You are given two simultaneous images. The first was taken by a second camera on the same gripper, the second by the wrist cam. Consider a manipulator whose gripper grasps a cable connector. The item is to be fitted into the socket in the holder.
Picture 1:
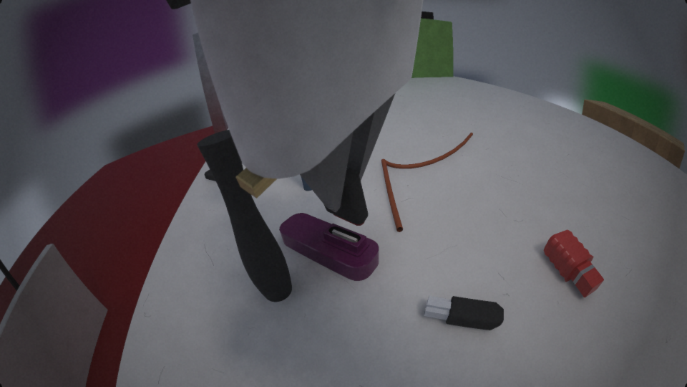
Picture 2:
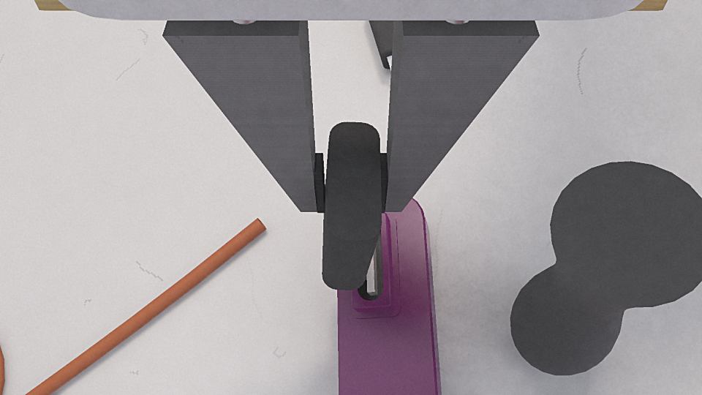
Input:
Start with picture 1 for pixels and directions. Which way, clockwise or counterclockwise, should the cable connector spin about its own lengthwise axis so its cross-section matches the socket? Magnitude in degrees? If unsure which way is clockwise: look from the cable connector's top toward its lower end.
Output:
Counterclockwise, 1°
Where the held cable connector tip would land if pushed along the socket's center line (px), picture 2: (352,256)
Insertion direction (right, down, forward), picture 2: [0.23, 0.35, 0.91]
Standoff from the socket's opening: 12.9 mm
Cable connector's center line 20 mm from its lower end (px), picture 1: (342,198)
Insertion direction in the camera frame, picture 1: [0.10, 0.84, 0.53]
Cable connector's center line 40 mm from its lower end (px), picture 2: (353,186)
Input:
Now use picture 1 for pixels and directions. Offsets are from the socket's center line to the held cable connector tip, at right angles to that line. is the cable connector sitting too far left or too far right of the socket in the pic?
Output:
too far right
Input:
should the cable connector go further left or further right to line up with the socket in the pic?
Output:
further left
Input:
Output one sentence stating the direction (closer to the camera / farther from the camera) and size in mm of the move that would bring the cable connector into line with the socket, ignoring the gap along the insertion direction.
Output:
Move it 3.5 mm closer to the camera.
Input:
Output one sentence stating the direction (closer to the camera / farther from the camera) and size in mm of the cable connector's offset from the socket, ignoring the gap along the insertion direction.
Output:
The cable connector is 3.5 mm farther from the camera.
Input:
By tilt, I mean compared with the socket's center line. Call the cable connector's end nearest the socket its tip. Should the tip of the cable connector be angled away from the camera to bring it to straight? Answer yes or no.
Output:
no
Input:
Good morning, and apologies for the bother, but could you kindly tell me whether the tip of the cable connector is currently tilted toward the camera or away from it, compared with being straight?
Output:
Away
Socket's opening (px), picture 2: (369,259)
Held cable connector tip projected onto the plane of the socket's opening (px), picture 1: (349,230)
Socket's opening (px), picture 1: (344,234)
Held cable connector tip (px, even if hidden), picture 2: (342,246)
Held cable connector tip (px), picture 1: (348,216)
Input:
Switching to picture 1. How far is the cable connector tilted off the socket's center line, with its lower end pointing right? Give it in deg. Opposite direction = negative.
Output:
8
